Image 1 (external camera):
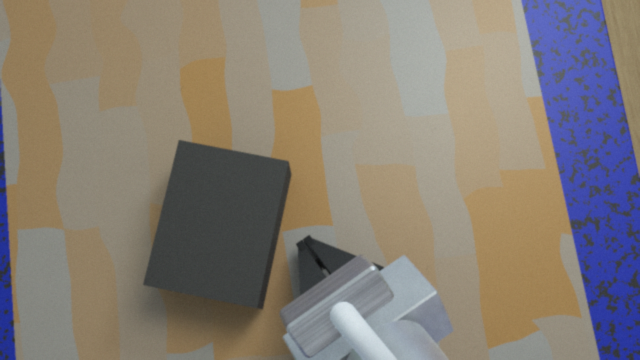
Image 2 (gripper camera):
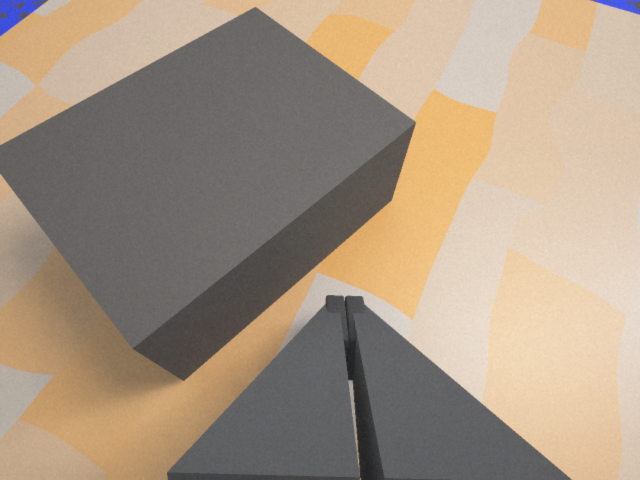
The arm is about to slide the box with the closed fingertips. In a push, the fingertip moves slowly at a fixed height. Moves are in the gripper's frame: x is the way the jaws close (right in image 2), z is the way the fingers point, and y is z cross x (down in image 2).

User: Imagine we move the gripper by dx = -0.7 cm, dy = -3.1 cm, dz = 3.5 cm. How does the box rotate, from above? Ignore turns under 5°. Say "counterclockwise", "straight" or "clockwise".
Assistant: counterclockwise

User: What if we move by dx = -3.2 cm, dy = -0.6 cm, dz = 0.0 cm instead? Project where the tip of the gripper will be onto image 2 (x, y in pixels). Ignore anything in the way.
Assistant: (250, 296)

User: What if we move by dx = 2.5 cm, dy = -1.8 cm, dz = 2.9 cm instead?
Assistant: (405, 236)

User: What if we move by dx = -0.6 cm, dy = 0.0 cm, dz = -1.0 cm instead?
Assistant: (327, 329)
